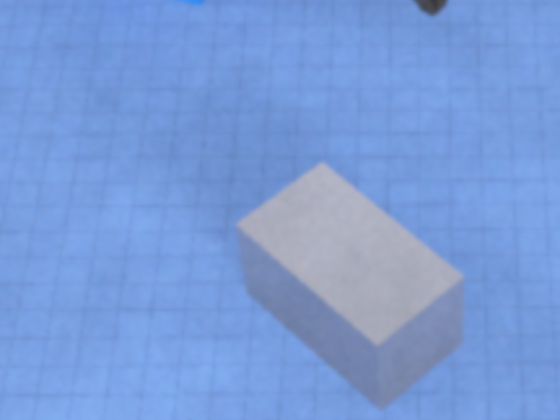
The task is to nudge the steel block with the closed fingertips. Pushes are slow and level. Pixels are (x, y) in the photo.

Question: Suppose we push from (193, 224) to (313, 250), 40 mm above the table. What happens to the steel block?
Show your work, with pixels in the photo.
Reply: In the photo, it goes mostly right.
The center of mass is at (351, 285). Projected to the push's height, it's at (349, 260).
The push's line passes through the center of mass.
Pushing right, through the center of mass, slides it with almost no turn.
Answer: It slides along with almost no turn.
